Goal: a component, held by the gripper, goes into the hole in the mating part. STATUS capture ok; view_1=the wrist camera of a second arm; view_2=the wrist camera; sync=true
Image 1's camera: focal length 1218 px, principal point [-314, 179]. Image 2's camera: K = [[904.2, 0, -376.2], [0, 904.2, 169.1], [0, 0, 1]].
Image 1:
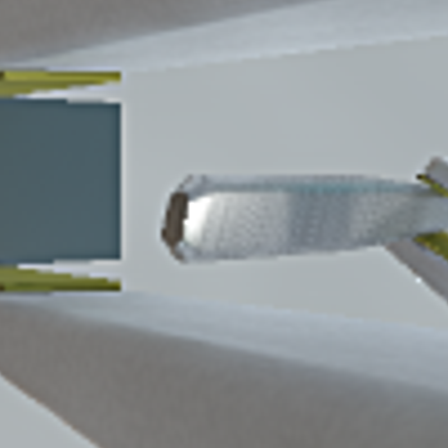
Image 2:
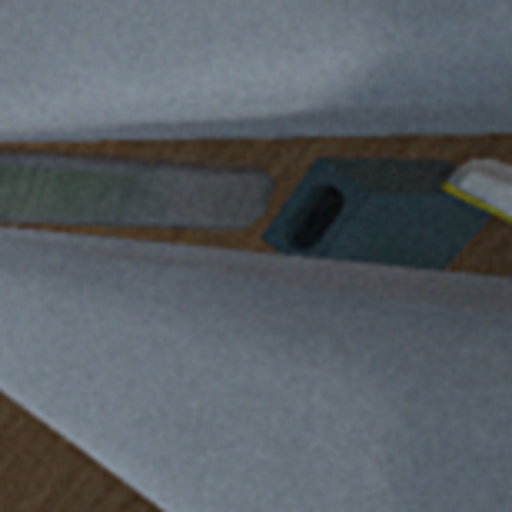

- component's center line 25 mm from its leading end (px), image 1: [265, 216]
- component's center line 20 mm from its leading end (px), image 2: [173, 193]
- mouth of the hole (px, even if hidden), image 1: [82, 180]
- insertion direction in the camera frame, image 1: [-0.82, 0.00, -0.57]
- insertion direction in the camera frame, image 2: [0.95, 0.02, 0.32]
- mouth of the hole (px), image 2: [313, 217]
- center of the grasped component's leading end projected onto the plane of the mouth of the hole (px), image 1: [89, 221]
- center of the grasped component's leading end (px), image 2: [261, 197]
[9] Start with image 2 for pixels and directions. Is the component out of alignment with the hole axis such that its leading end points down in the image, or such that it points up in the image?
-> down
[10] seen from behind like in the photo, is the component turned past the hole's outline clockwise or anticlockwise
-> anticlockwise
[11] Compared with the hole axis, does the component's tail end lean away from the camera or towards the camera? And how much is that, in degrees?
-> 2.2° away
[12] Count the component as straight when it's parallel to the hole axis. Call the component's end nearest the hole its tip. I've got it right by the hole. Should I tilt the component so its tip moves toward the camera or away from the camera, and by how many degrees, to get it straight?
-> Tip away from the camera, 2.2°
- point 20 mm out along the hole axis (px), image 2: [235, 217]
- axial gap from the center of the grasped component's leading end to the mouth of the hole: 18.9 mm
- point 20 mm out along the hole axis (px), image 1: [173, 180]
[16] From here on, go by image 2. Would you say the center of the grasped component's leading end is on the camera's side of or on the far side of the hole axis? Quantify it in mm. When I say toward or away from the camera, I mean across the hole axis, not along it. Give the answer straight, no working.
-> 4.0 mm to the camera's side
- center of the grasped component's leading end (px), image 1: [175, 219]
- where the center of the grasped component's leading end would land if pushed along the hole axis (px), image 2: [334, 198]
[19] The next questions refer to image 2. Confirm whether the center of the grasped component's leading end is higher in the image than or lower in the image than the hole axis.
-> higher
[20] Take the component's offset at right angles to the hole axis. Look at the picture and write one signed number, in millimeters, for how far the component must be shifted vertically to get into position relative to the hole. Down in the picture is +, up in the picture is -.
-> +3.6 mm
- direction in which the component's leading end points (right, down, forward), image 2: [0.96, 0.04, 0.28]
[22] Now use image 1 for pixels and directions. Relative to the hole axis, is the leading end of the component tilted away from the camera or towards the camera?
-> towards
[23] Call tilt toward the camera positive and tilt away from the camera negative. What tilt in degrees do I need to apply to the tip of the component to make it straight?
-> -2.8°
